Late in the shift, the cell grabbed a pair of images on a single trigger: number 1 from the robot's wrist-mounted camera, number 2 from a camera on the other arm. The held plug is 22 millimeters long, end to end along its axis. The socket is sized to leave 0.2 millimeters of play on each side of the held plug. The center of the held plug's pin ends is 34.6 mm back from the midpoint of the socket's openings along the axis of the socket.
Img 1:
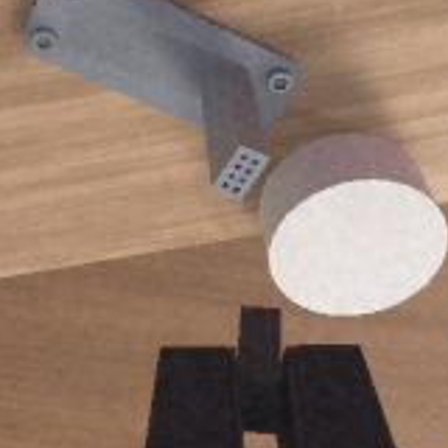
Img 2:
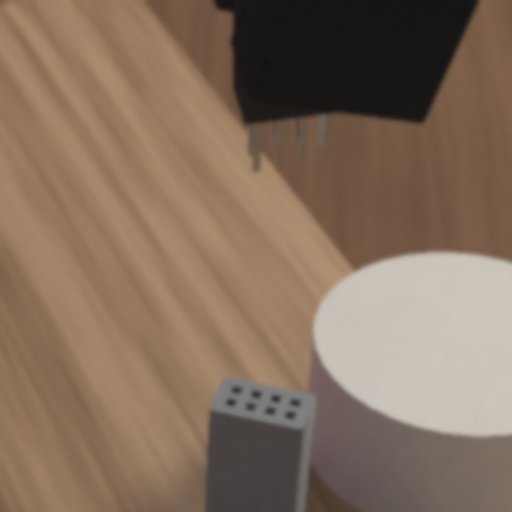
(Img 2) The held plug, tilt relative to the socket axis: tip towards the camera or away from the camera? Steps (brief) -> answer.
If it were straight, the held plug would be seen about 59° from end-on
It's seen about 51° from end-on
Its back end leans 59 - 51 = 8° towards the camera, so its tip points away from the camera
Final answer: away
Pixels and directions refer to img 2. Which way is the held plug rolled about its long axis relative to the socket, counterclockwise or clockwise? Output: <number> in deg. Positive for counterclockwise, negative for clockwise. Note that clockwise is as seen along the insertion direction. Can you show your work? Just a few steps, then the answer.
Across its tip, its midline runs from (250, 162) to (325, 152)
Matched to the socket, that would run from (251, 150) to (325, 164)
So it's rolled about 27° counterclockwise
Final answer: 27
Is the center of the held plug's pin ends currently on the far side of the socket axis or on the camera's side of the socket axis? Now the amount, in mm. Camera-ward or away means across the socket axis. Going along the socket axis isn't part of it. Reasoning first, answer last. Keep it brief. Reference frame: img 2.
Img 2: tip at (288, 157), socket at (262, 402)
Img 1: tip at (258, 301), socket at (240, 173)
Let g be the gap along the axis, d the offset away from img 2's camera, and s the offset to the right in img 2
s ≈ 0.8 mm
In img 2 it looks 26.6 mm out along the axis: 0.77 g + 0.63 d = 26.6
In img 1 it looks -0.5 mm across the axis (right is positive): 0.9 d - 0.43 s = -0.5
Solving: g = 34.7 mm, d = -0.2 mm
Final answer: 0.2 mm to the camera's side
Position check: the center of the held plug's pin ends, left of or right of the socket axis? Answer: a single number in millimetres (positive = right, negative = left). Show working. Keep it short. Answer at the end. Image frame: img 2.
Tip at (288, 157), socket at (262, 402)
Gap along the axis ≈ 34.6 mm
Pushed straight in, it lands at (269, 403)
Its miss has a component of 6.5 px right
Scale that way ≈ 8.06 px/mm
Offset = 6.5 / 8.06 = 0.8 mm
Final answer: 0.8
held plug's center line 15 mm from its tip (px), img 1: (258, 369)
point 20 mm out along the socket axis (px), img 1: (251, 239)
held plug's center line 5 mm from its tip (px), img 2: (289, 120)
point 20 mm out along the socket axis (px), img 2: (272, 267)
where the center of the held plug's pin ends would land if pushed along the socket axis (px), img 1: (238, 176)
